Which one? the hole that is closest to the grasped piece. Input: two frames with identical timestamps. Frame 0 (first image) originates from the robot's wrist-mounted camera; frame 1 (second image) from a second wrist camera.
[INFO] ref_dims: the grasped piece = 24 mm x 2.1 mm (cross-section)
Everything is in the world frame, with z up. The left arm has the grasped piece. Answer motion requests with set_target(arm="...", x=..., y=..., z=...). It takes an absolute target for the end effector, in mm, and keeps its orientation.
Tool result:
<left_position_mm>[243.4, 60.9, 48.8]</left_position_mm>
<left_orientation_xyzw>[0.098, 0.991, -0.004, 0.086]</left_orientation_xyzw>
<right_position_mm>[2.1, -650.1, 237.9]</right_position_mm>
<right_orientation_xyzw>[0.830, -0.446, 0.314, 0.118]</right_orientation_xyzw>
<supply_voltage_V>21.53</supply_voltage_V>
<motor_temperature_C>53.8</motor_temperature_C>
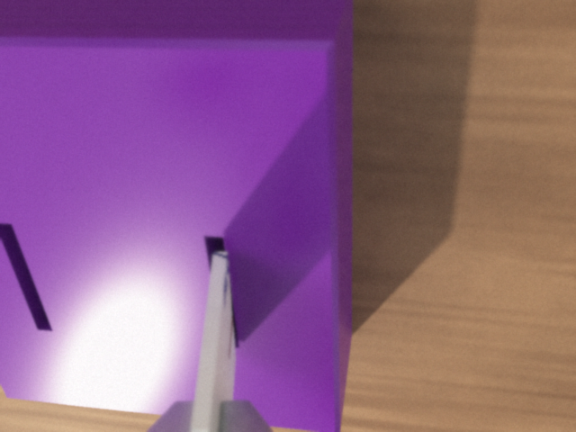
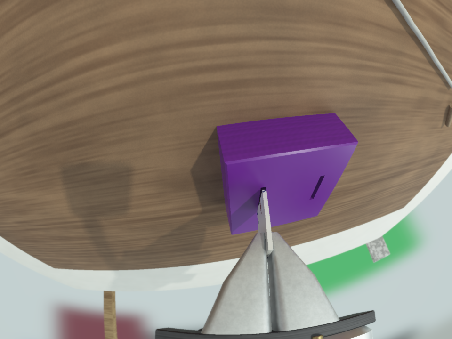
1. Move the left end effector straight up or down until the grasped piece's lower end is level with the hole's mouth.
set_target(arm="left", x=243.4, y=60.9, z=47.1)

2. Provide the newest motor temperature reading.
53.8 C
